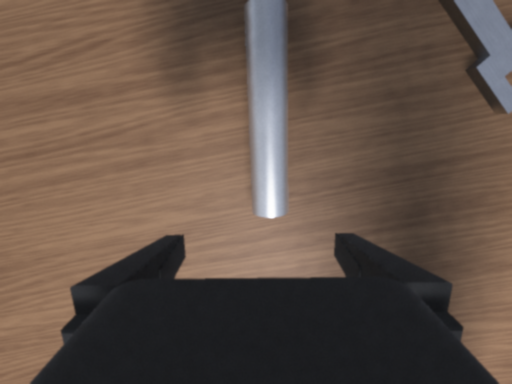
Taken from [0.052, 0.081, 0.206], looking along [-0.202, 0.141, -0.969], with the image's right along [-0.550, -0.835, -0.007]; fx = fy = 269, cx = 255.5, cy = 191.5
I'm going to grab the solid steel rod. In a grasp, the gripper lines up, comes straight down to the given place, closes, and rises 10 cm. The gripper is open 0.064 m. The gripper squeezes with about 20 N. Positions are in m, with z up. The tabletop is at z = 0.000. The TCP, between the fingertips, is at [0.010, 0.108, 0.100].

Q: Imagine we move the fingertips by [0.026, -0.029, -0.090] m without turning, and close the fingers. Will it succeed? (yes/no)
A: yes

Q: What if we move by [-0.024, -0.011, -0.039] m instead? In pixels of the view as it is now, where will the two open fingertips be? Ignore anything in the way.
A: [243, 238] and [353, 237]

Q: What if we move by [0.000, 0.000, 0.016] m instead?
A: [173, 264] and [346, 262]

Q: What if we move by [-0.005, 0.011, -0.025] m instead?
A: [185, 242] and [306, 241]

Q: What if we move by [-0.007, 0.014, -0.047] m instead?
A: [193, 233] and [298, 231]
